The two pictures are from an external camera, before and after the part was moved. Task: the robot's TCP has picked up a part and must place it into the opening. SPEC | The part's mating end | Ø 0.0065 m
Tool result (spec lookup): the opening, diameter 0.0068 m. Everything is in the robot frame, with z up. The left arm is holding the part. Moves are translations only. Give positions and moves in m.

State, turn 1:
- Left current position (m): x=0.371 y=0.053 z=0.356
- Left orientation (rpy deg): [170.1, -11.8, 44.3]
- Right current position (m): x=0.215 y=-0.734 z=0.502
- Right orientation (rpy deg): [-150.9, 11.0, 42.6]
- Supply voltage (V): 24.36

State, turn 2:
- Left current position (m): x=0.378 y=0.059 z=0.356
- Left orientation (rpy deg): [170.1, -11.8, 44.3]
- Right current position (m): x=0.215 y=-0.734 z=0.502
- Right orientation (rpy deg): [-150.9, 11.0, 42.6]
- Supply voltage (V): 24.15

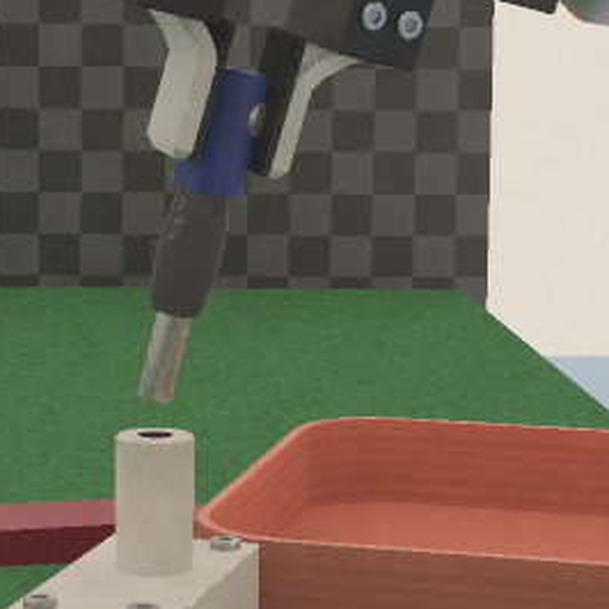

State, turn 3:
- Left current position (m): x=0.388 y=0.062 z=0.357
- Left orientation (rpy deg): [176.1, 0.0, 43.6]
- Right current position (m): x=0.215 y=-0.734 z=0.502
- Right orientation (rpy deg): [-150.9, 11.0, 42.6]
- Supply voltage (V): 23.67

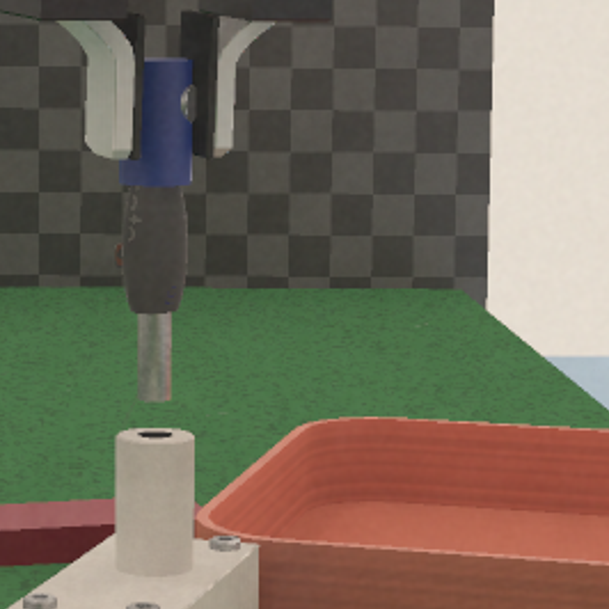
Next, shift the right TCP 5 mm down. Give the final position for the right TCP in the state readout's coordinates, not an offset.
x=0.215 y=-0.734 z=0.497
